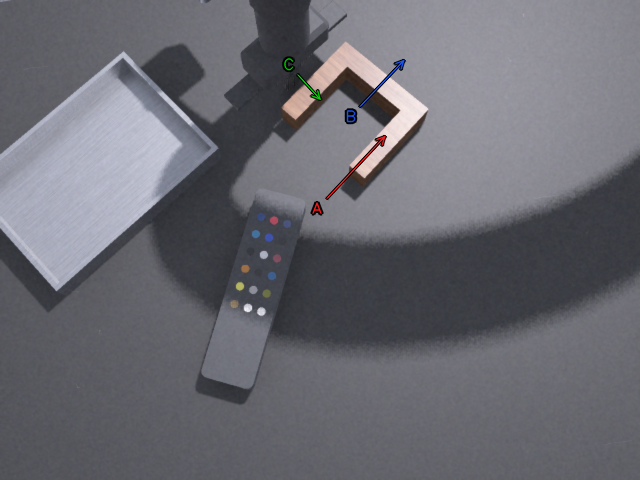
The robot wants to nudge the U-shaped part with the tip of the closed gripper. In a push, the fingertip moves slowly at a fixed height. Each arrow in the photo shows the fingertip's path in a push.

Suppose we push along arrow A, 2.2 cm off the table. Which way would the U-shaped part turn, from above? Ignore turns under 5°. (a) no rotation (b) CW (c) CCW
c
